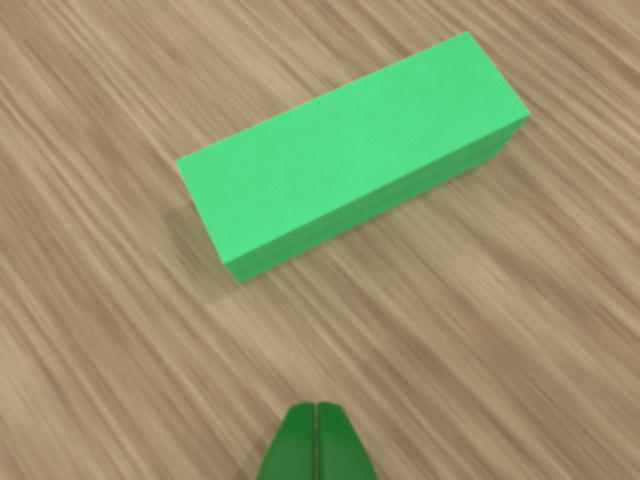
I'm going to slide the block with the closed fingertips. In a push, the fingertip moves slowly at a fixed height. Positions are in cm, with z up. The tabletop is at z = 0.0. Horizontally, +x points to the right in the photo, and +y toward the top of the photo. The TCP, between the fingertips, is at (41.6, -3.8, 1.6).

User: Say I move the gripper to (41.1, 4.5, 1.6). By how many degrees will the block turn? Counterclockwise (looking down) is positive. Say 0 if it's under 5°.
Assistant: -32

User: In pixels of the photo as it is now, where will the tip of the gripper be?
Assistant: (300, 133)

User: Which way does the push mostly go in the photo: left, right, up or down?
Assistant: up

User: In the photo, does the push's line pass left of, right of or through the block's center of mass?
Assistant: Left of it

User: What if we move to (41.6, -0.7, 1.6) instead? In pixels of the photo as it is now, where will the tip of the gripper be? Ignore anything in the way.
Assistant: (316, 295)
